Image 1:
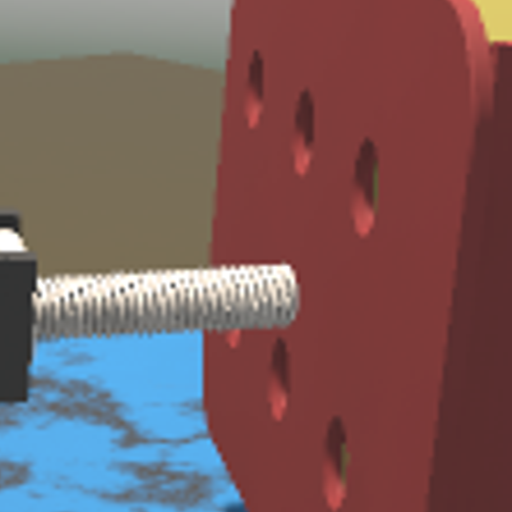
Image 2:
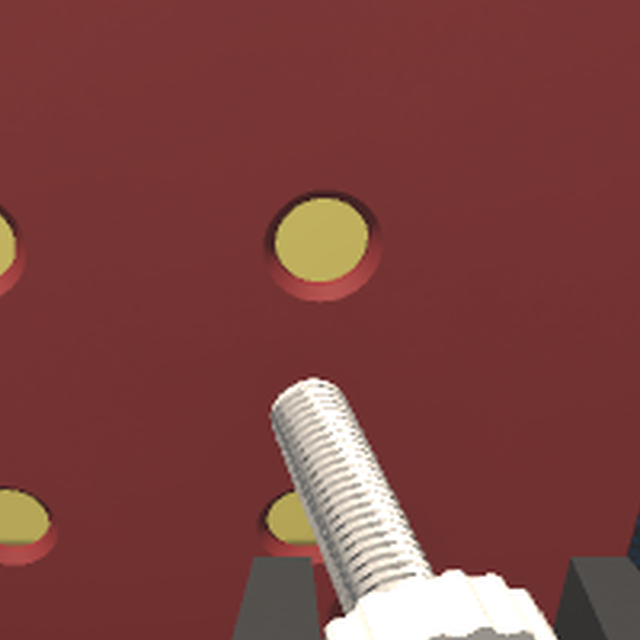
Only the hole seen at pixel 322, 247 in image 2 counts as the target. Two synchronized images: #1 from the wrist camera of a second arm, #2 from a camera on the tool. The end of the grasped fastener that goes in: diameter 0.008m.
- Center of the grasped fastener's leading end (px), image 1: (286, 295)
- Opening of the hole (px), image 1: (365, 187)
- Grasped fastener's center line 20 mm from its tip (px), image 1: (129, 304)
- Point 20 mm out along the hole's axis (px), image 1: (198, 181)
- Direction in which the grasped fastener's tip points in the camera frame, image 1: [0.99, -0.06, 0.15]
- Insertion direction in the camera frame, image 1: [1.00, 0.03, -0.01]
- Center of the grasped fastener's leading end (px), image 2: (307, 410)
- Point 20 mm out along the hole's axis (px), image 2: (342, 343)
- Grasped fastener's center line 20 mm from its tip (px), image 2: (365, 540)
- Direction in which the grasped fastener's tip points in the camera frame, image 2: [-0.18, -0.58, 0.79]
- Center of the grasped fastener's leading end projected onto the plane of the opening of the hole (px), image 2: (302, 372)
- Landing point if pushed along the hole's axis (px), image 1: (350, 297)

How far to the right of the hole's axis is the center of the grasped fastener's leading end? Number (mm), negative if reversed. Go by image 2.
-4.1

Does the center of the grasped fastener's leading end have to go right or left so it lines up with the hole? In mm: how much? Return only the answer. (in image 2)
4.1 mm right

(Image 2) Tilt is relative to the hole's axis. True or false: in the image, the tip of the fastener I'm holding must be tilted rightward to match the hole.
True

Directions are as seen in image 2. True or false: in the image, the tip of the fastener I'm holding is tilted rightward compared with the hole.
False

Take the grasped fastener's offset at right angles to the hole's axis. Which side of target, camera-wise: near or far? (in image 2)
Far.

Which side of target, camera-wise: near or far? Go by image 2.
Far.

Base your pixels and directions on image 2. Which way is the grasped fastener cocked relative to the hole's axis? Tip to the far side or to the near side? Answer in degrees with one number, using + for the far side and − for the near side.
-4.3

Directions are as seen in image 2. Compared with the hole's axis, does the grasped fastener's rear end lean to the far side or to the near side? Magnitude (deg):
4.3° to the far side
